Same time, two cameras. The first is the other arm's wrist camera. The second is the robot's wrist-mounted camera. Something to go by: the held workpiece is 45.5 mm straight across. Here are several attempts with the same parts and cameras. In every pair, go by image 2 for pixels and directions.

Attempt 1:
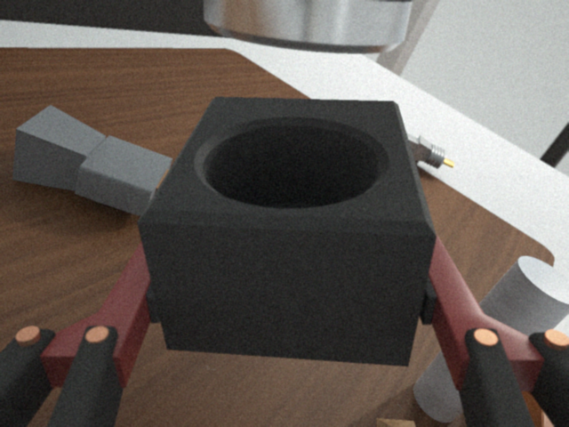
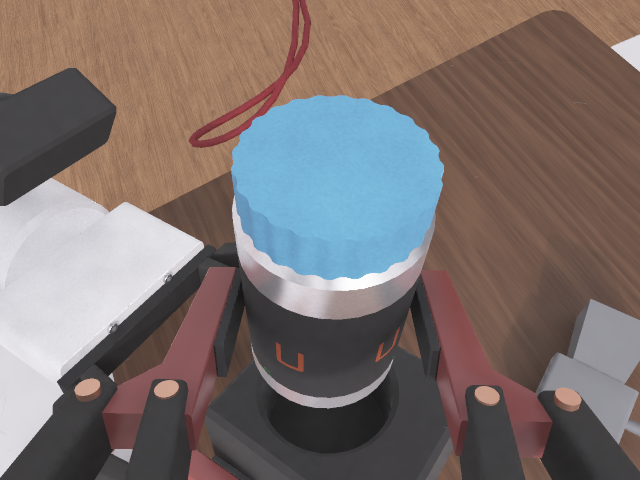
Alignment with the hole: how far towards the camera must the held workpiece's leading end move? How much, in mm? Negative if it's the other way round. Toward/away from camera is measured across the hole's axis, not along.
-2
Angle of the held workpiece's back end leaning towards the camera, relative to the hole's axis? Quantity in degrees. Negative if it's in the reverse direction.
+8
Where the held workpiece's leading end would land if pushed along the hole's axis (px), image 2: (322, 392)
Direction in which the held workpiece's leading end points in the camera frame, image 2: [-0.03, 0.63, 0.78]
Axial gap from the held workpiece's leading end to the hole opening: 31 mm

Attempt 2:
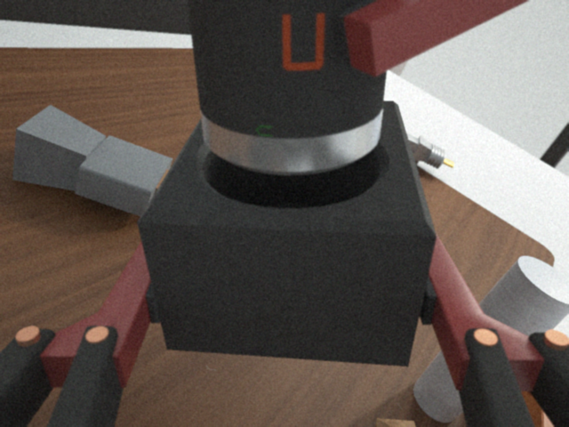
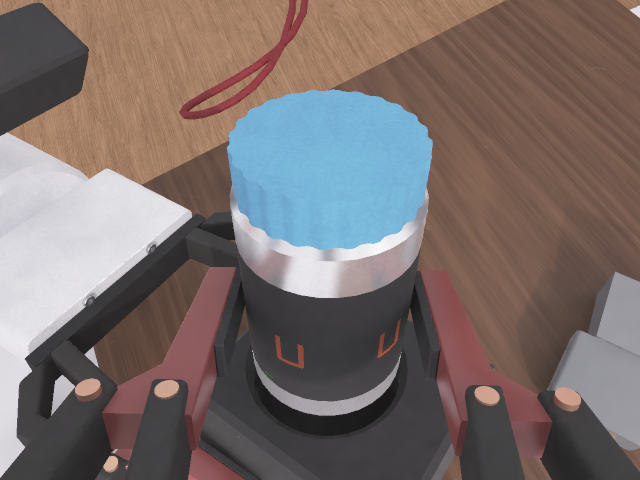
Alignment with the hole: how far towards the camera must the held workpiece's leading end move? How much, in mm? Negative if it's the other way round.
0
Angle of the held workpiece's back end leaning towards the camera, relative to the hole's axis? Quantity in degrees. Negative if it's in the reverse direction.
0
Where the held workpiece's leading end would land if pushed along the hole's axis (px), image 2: (326, 361)
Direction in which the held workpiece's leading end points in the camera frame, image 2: [0.00, 0.73, 0.69]
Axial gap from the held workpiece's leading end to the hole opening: 6 mm

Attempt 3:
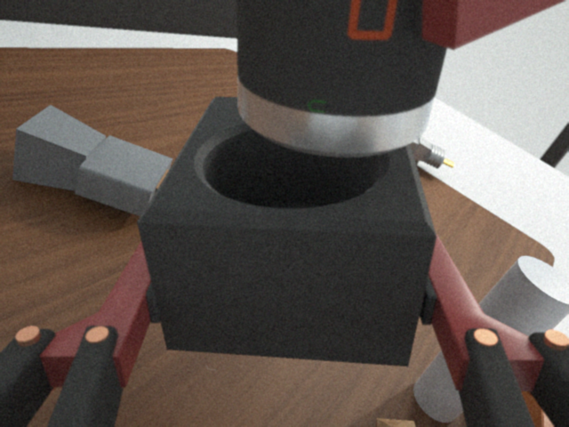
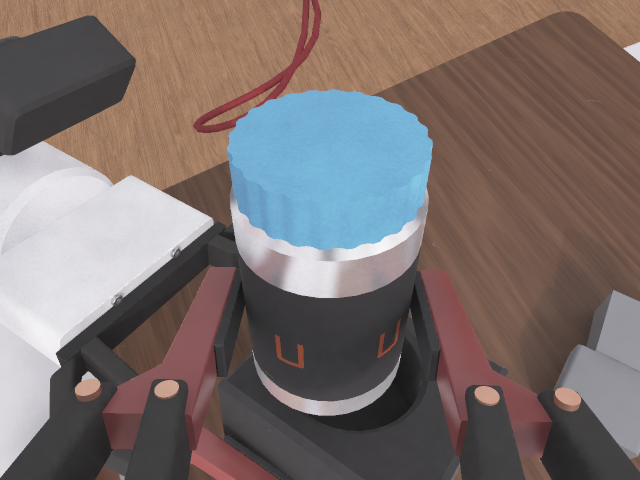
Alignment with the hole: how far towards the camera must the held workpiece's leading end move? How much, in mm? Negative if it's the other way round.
-7
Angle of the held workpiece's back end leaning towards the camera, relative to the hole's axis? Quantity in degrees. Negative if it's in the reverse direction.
+3
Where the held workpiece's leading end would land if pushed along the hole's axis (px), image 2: (324, 375)
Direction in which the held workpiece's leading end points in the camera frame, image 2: [0.00, 0.73, 0.69]
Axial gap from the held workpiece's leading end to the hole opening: 13 mm

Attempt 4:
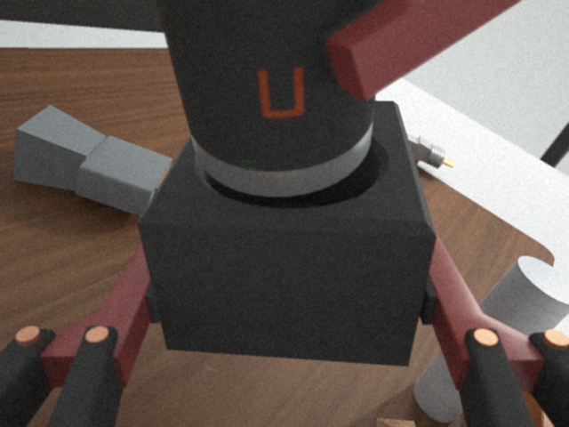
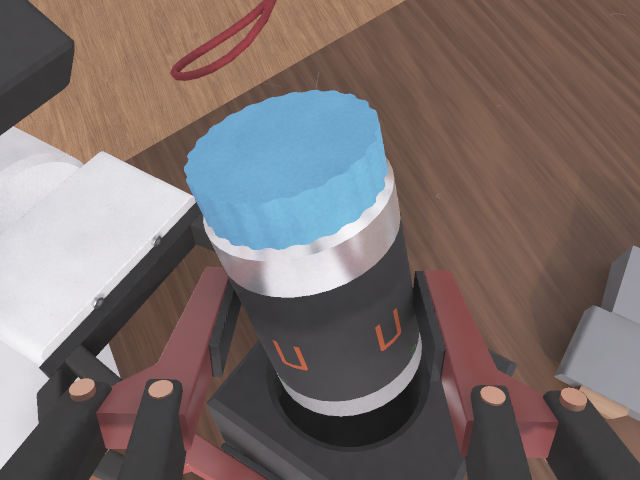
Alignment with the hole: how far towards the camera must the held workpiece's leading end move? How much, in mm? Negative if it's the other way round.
+3
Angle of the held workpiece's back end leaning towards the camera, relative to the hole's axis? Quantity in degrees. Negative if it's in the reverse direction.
-8
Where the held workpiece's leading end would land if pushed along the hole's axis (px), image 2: (348, 360)
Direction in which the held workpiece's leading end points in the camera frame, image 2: [0.23, 0.72, 0.65]
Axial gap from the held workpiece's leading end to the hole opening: 6 mm

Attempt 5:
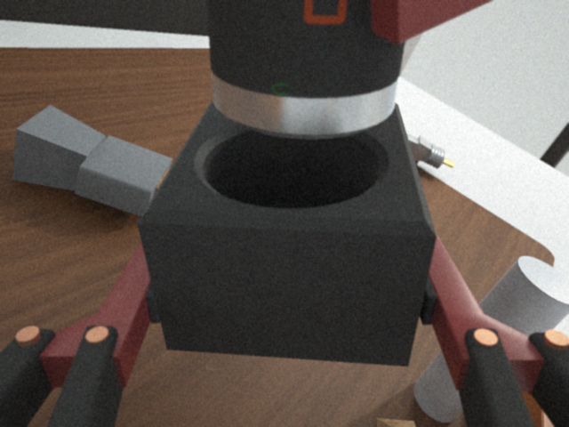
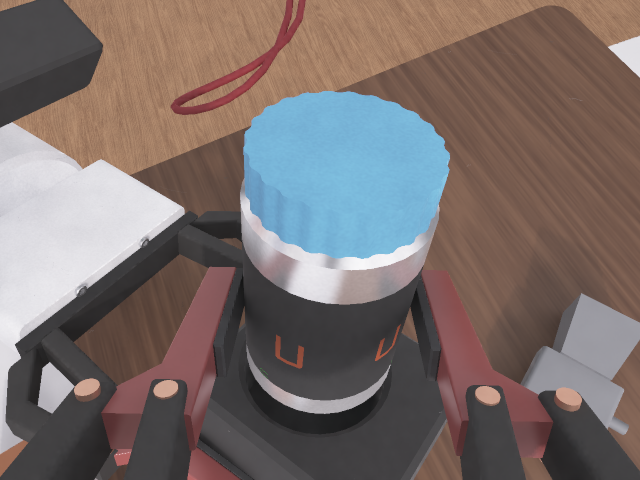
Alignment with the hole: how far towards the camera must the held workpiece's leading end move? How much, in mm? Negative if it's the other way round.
-3
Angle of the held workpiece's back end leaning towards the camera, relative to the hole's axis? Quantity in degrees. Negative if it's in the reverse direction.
+2
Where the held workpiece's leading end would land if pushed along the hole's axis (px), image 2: (315, 372)
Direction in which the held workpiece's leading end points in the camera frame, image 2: [-0.08, 0.70, 0.71]
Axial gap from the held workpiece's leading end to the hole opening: 14 mm
